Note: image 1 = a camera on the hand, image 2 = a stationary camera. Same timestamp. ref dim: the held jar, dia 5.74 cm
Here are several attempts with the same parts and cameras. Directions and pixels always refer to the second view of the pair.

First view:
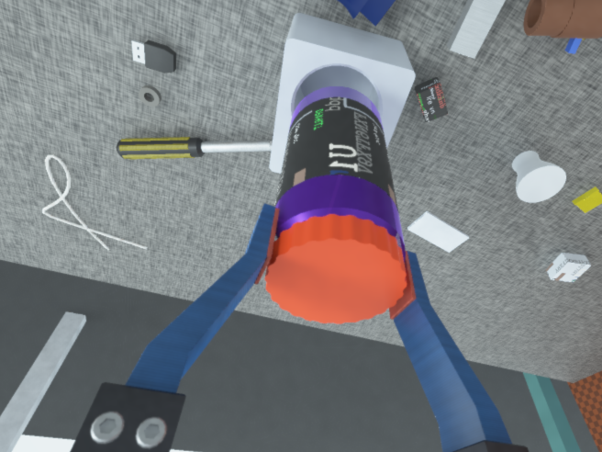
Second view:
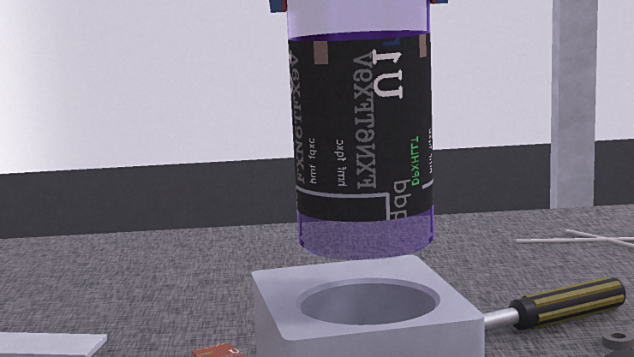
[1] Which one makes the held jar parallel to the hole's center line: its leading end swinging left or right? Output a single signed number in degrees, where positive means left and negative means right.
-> 0.0
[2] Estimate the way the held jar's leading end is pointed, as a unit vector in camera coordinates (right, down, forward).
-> [0.05, 0.97, 0.24]

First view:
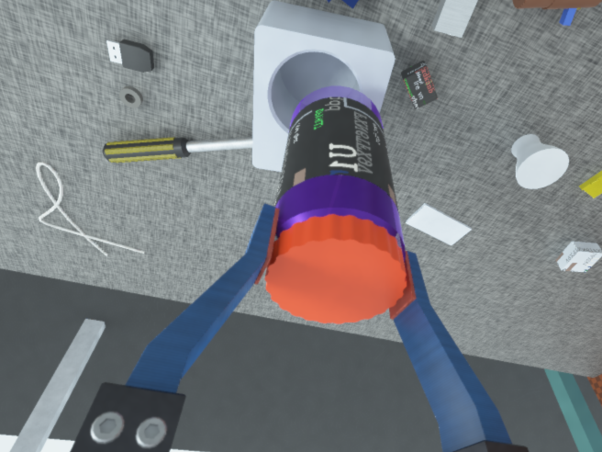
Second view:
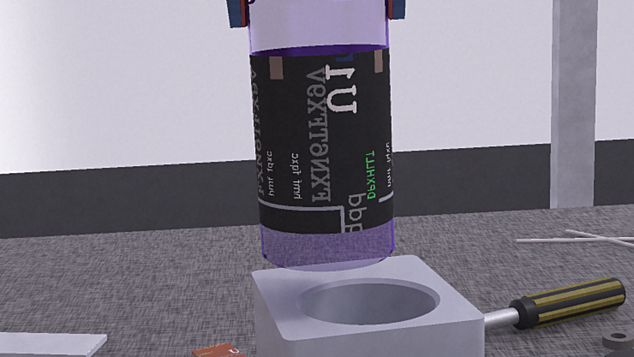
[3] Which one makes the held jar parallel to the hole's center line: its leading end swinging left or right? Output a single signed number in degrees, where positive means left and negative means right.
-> 0.0
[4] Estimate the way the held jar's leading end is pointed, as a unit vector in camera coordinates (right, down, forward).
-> [0.05, 0.97, 0.24]

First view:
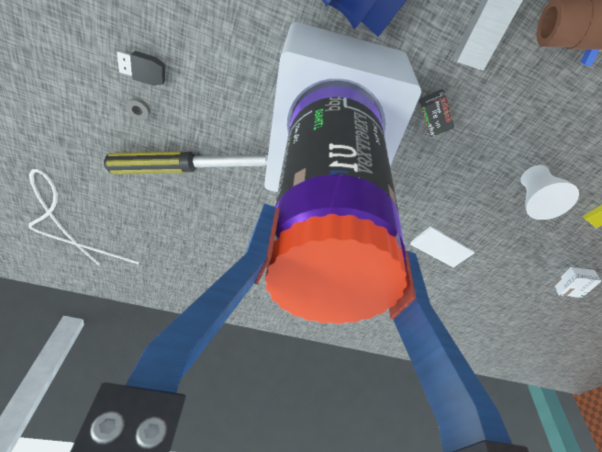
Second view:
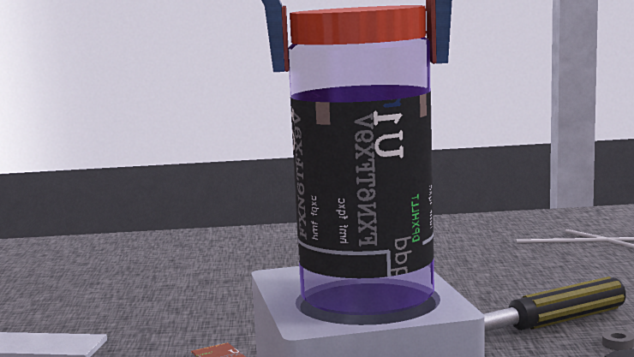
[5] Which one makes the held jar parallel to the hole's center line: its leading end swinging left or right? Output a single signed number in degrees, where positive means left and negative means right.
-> 0.0
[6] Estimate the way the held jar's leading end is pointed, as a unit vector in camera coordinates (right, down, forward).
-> [0.05, 0.97, 0.24]

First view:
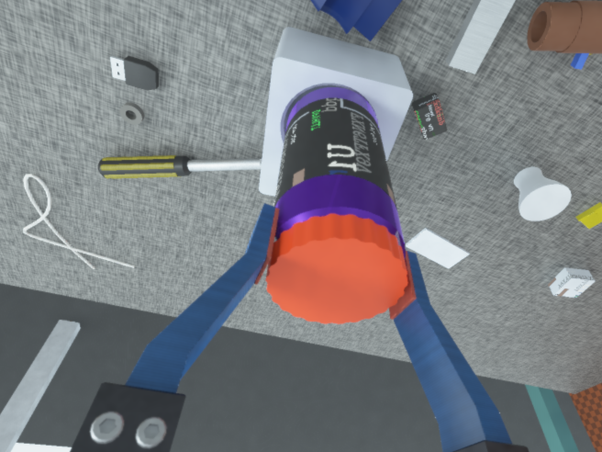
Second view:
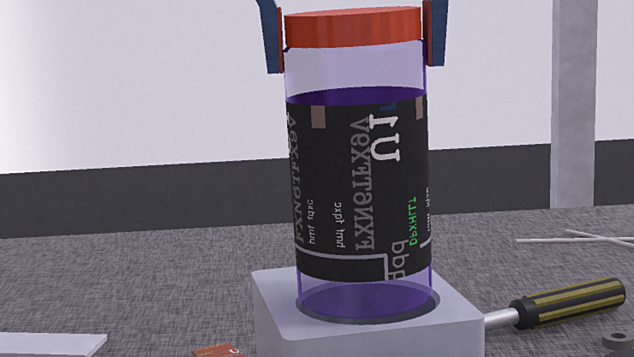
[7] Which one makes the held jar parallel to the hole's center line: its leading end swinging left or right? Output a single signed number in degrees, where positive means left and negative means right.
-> 0.5
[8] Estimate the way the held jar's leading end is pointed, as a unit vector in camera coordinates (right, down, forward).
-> [0.06, 0.97, 0.25]

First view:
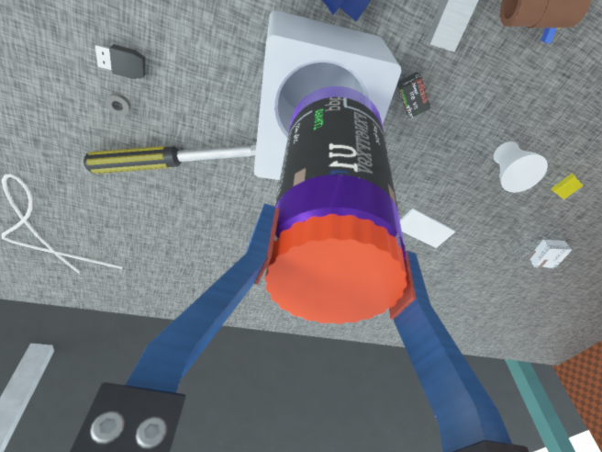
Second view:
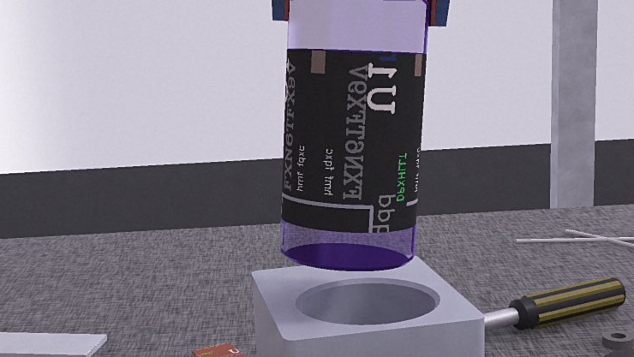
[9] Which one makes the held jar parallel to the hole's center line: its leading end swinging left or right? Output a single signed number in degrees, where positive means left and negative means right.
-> -4.9
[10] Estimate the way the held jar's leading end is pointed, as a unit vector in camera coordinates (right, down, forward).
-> [-0.04, 0.98, 0.19]

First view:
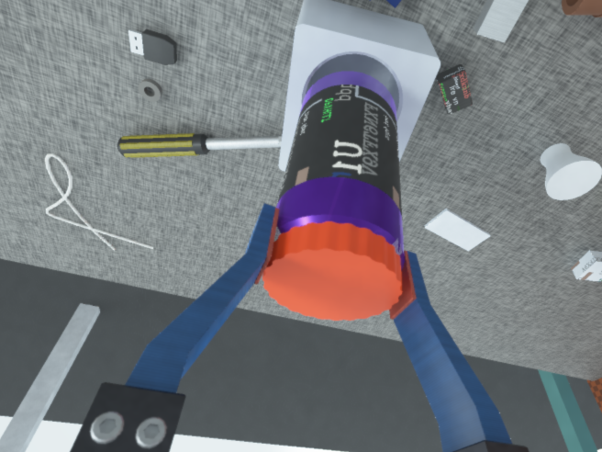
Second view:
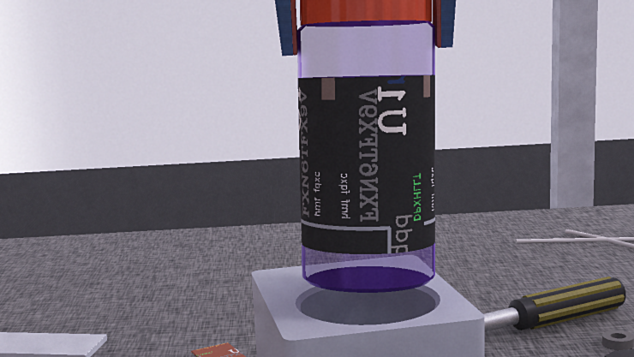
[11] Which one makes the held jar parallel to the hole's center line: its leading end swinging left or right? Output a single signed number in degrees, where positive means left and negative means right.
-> -1.4
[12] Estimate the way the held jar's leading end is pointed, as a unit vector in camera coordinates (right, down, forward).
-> [0.02, 0.99, 0.15]
